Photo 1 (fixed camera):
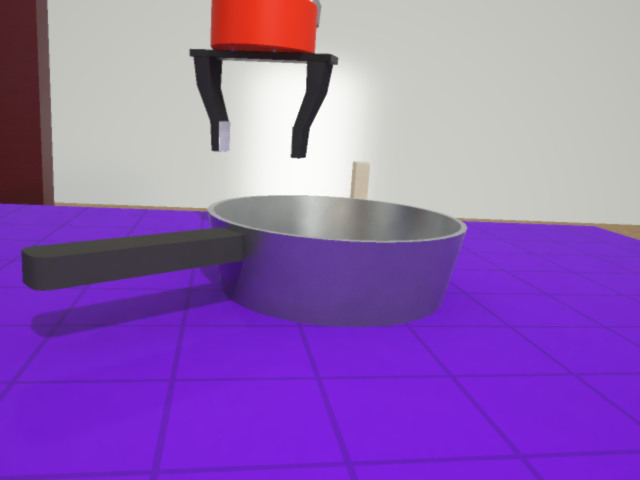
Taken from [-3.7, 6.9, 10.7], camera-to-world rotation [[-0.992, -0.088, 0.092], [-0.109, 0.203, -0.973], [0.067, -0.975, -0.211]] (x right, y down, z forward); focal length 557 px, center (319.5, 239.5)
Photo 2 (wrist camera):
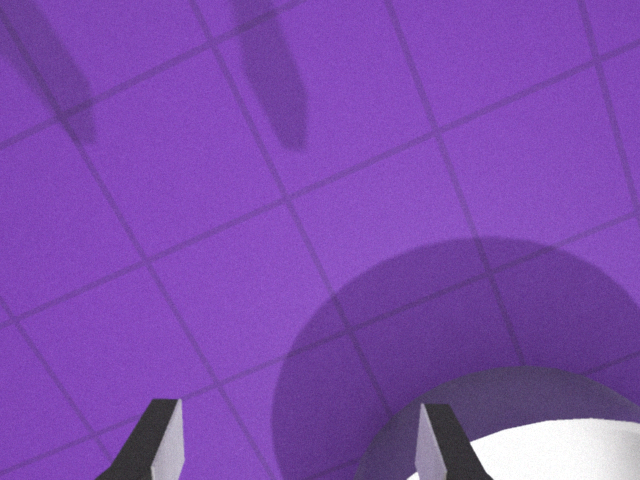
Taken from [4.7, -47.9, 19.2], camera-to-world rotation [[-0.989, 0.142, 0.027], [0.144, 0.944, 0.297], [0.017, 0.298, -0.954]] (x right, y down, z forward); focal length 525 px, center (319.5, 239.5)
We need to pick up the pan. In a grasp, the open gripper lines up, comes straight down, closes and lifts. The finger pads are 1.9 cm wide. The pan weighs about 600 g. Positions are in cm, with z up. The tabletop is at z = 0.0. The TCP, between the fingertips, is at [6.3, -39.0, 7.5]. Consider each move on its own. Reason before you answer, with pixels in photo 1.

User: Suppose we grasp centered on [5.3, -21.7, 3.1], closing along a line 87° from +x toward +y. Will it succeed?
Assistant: Open fingertips: [181, 269] and [223, 243]
Their height above the table: 3.1 cm
Way in: a finger hits the pan at [210, 212].
Answer: No.

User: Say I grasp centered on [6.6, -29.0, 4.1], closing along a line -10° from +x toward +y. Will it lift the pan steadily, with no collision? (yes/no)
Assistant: Open fingertips: [178, 207] and [263, 218]
Their height above the table: 4.1 cm
Way in: clear.
The fingers overlap it by 0.8 cm from their tips.
Width at the pads: 0.7 cm
Once gripped, the pads press on it about 10° from head-on.
Weight: about 600 g
Center of mass: [326, 263], 7.5 cm horizontally from the middle of where it's gripped
That's more twist than the pads can resist.
Answer: no
